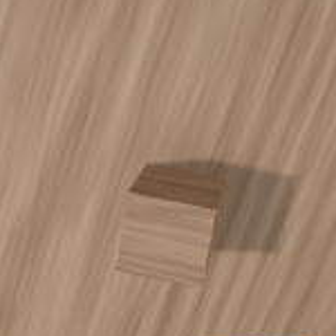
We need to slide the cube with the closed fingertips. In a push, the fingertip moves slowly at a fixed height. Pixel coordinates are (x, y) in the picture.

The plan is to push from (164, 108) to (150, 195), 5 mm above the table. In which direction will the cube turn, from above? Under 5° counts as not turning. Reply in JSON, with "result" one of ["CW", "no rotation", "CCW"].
{"result": "CCW"}
